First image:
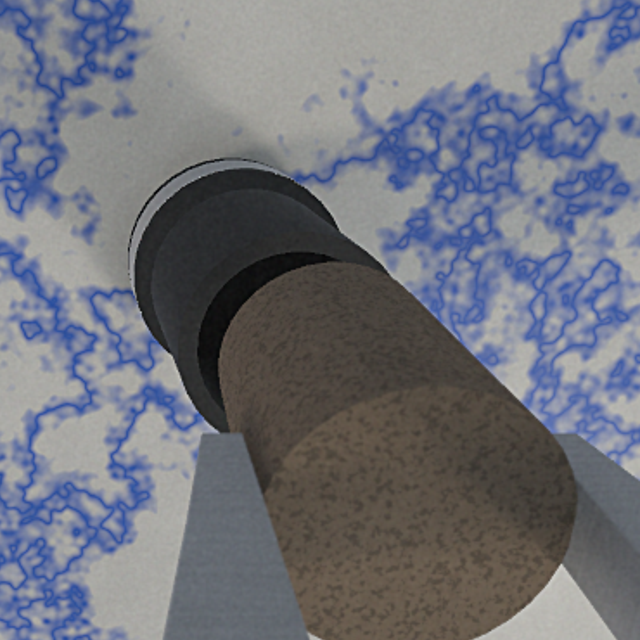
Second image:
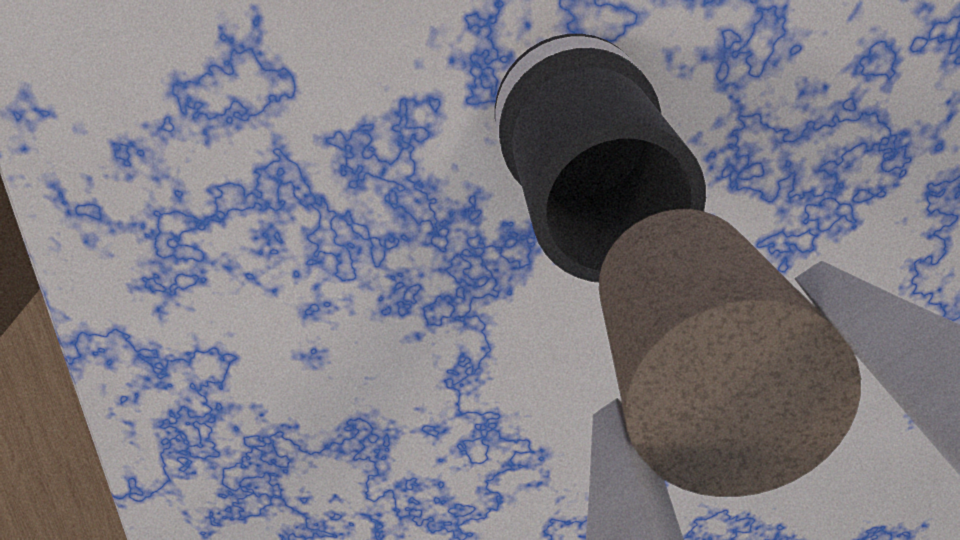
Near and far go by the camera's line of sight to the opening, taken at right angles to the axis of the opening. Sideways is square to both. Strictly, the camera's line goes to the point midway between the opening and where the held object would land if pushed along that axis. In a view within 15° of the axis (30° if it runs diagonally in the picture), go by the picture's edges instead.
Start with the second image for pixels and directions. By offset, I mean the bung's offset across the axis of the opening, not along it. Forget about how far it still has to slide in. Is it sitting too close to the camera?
No
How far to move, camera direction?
6 mm toward the camera.
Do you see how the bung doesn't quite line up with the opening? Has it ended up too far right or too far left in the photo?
It's ended up too far right.
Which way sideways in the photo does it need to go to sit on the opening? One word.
left
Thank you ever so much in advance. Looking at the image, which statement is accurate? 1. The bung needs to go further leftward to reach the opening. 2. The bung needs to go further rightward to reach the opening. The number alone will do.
1
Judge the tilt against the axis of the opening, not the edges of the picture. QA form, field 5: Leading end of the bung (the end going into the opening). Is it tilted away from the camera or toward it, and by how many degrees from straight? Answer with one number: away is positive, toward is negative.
7°
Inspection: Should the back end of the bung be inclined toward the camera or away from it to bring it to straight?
The back end should be inclined 7° away from the camera.
